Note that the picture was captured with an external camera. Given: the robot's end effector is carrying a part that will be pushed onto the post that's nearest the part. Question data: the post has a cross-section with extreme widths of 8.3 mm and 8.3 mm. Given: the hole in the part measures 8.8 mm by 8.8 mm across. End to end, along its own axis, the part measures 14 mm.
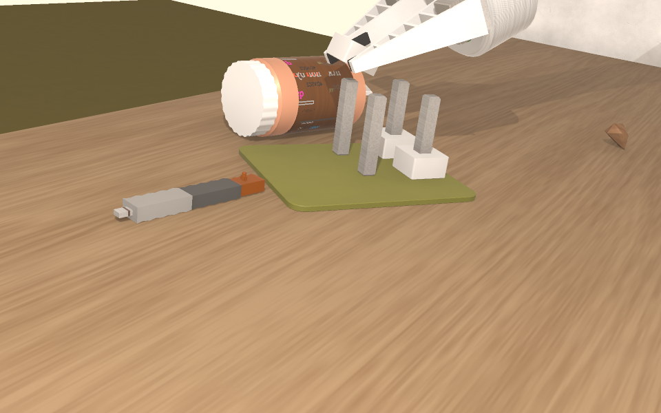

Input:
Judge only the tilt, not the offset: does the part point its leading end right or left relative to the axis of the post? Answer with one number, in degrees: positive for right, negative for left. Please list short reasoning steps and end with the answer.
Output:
Leading end at (349, 64)
10 mm back along its center line: (356, 49)
If it were straight, that would be at (351, 48)
The difference has a component of 5.0 px right
At about 1.57 px/mm, that's 5.0 / 1.57 = 3.2 mm
Its rear end leans asin(3.2 / 10) = 19° that way, so its leading end points left
Answer: -19

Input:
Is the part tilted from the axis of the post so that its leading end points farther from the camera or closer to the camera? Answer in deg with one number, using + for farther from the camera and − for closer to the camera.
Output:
-9

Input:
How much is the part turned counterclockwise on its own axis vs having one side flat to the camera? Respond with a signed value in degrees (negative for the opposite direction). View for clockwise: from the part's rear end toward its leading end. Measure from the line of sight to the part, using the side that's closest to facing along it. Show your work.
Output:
Across its leading end, its midline runs from (333, 56) to (364, 71)
Square to the camera, that would run from (331, 55) to (367, 73)
So it's rolled about 31° counterclockwise
Answer: 31
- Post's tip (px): (350, 78)
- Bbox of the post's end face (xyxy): [343, 77, 356, 80]
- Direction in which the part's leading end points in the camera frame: [-0.44, 0.88, 0.21]
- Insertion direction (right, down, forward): [-0.12, 0.92, 0.38]

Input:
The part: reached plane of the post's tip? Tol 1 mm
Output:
No
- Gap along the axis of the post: 9.3 mm
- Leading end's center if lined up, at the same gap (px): (352, 64)
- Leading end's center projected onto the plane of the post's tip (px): (347, 78)
